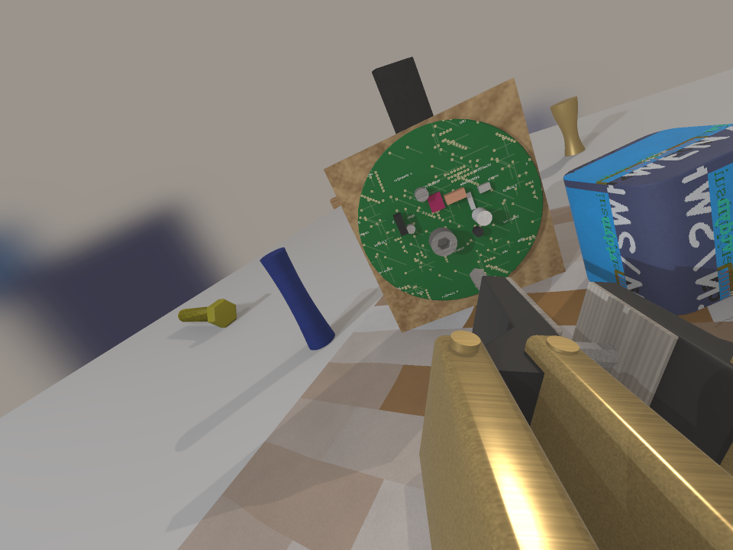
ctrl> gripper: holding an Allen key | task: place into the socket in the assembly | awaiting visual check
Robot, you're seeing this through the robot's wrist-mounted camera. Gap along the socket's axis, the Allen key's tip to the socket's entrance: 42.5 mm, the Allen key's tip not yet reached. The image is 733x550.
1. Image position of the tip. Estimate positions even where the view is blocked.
(476, 274)
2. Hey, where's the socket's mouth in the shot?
(444, 243)
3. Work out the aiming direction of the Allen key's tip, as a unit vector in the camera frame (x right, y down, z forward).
[0.04, -0.35, 0.94]
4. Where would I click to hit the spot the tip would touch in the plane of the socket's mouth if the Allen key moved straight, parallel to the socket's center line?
(451, 241)
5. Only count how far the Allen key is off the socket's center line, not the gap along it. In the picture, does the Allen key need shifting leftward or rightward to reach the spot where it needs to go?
It needs shifting leftward.
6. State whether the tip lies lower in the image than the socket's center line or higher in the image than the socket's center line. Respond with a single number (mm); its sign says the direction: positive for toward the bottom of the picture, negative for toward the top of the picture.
-2
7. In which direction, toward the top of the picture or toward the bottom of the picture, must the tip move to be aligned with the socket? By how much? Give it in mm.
down, 2 mm
